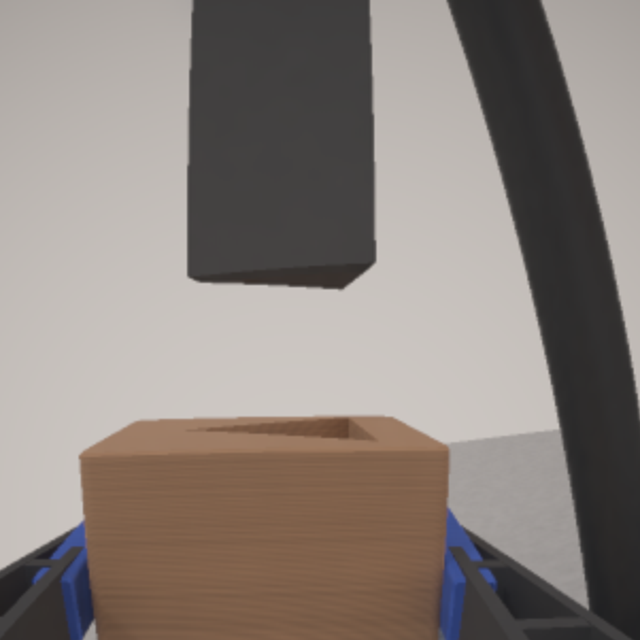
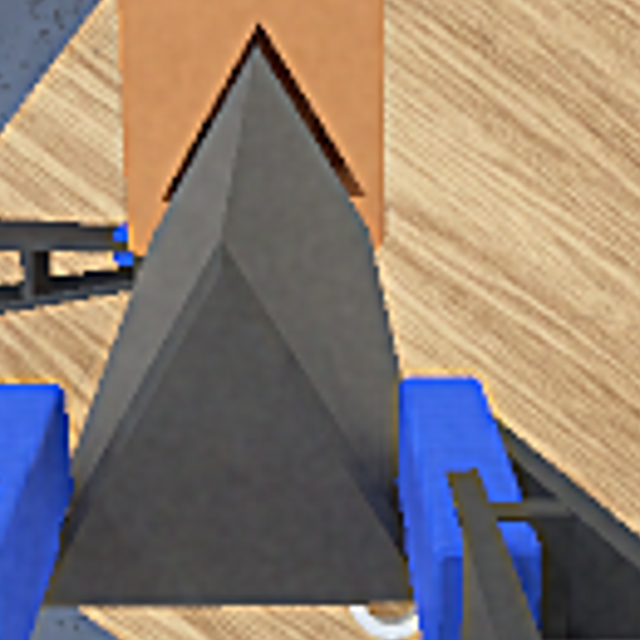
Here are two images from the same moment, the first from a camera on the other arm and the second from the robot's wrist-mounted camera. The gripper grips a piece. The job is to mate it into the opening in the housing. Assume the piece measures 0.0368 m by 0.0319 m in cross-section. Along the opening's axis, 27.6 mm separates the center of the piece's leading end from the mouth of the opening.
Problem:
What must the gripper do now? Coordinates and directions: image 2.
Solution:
It's lined up and straight, so push it straight in.
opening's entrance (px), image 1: [302, 427]
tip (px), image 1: [302, 281]
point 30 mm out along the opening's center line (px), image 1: [302, 268]
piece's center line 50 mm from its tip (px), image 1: [300, 41]
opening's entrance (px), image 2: [262, 140]
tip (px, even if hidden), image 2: [259, 168]
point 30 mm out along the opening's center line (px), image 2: [259, 171]
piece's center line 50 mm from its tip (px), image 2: [252, 239]
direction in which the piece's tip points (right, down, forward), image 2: [0.01, -0.34, 0.94]
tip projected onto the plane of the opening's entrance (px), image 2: [262, 140]
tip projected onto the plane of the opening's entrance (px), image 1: [302, 427]
